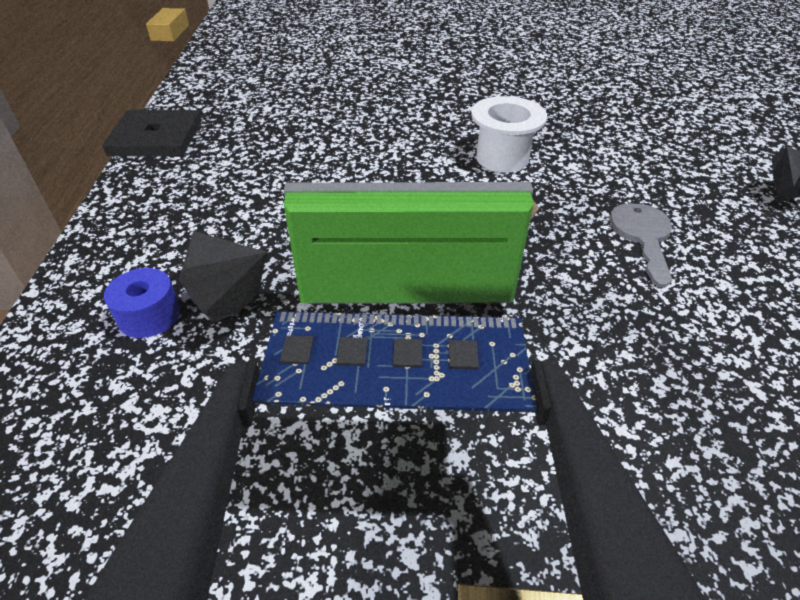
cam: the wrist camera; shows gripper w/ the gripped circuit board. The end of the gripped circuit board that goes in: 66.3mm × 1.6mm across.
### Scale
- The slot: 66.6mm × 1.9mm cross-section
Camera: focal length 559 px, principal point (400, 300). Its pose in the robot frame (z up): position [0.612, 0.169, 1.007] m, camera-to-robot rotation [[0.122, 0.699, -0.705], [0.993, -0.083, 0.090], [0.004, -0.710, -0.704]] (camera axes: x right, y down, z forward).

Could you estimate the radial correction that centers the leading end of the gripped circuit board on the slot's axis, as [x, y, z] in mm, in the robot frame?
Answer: [0.5, 4.5, -9.2]

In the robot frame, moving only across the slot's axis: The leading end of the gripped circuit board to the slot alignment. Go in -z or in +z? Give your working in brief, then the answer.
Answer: Move right ≈ 4.2 mm, along [0.11, 0.99, 0.03]
Move away from the camera ≈ 9.3 mm, along [0.00, 0.03, -1.00]
z: 4.2 × 0.03 + 9.3 × -1.0 = -9.2 mm
=> -z

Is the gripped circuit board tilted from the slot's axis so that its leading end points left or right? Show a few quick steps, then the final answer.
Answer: Leading end at (398, 316)
30 mm back along its center line: (393, 406)
If it were straight, that would be at (399, 409)
The difference has a component of 5.3 px left
At about 4.28 px/mm, that's 5.3 / 4.28 = 1.2 mm
Its back end leans asin(1.2 / 30) = 2° that way, so its leading end points right
=> Right

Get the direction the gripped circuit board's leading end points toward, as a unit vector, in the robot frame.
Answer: [-0.99, 0.16, -0.03]

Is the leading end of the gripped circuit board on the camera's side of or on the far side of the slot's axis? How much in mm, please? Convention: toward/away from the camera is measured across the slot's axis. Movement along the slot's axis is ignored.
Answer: 9.3 mm to the camera's side

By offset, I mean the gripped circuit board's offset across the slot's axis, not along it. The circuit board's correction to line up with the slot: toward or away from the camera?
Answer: Away

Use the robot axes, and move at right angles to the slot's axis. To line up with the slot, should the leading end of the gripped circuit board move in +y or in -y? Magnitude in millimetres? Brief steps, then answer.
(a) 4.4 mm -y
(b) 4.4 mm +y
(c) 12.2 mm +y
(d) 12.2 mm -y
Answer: Move right ≈ 4.2 mm, along [0.11, 0.99, 0.03]
Move away from the camera ≈ 9.3 mm, along [0.00, 0.03, -1.00]
y: 4.2 × 0.99 + 9.3 × 0.03 = 4.4 mm
=> b

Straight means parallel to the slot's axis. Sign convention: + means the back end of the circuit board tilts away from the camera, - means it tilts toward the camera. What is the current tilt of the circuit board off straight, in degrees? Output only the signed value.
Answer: -2

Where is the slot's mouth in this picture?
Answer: (410, 240)

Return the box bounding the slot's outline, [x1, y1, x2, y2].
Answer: [315, 238, 506, 243]

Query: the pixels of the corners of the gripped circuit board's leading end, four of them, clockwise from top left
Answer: (281, 311), (516, 317), (515, 321), (282, 315)

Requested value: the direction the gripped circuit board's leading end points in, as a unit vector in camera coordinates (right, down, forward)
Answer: [0.03, -0.68, 0.73]

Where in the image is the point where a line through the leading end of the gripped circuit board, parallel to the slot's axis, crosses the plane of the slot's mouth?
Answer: (397, 218)

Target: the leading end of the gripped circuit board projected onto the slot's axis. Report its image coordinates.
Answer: (414, 338)

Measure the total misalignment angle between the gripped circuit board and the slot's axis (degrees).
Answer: 3
